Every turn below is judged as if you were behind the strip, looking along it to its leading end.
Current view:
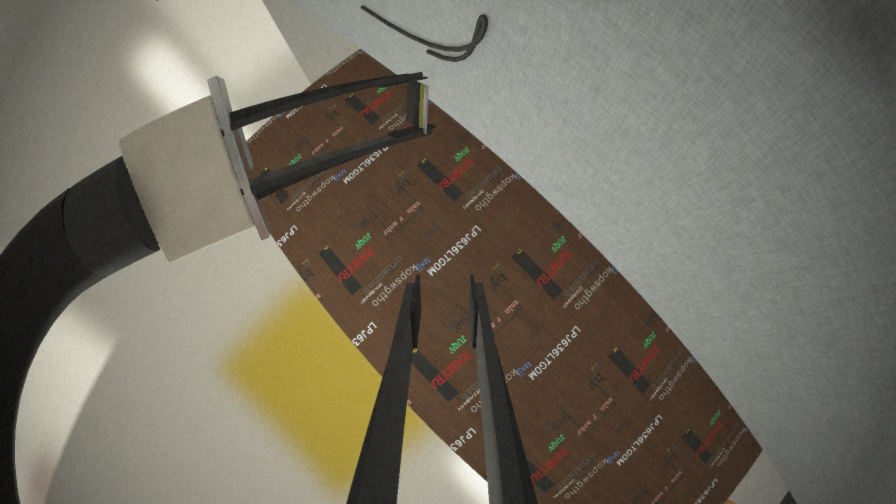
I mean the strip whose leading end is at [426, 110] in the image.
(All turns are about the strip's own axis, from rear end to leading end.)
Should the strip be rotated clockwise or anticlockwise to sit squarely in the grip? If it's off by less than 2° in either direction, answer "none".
clockwise
